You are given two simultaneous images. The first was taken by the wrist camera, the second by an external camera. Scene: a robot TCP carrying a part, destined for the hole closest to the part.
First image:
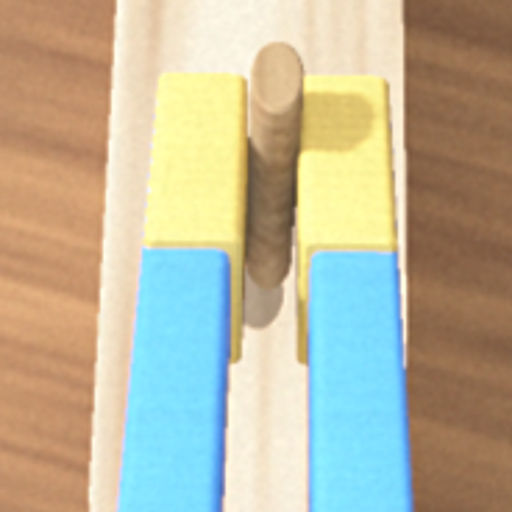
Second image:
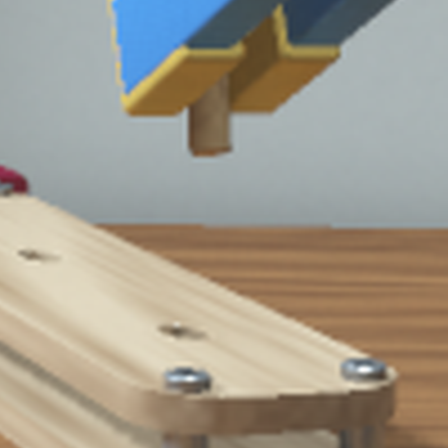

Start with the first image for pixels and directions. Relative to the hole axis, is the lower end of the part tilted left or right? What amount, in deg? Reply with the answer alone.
1 degree left

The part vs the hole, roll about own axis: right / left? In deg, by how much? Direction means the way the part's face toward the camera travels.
0 degrees

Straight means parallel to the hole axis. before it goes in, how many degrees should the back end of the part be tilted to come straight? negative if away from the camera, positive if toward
+16°

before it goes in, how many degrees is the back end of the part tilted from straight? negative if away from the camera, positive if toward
-16°

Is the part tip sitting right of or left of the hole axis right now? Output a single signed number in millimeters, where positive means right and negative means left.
0.9

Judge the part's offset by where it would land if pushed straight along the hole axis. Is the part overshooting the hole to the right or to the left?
right

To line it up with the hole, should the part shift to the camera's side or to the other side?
the other side

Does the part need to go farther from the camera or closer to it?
Farther from the camera, by 3.1 mm.

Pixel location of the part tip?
(268, 257)

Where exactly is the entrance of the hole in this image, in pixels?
(258, 289)

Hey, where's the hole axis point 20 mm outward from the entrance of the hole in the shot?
(258, 231)

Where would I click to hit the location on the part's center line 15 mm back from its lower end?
(273, 164)

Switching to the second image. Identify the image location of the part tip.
(210, 153)

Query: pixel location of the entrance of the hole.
(185, 331)

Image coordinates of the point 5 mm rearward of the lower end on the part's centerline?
(208, 111)

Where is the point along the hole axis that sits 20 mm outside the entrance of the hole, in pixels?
(192, 163)

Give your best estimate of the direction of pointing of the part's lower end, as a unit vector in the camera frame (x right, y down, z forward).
[0.05, 0.96, -0.29]

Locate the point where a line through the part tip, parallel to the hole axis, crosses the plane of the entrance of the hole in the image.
(203, 336)

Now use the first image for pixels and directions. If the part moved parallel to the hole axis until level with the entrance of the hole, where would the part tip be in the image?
(267, 317)

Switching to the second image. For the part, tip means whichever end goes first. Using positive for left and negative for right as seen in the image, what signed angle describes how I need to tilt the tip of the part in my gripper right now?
5°
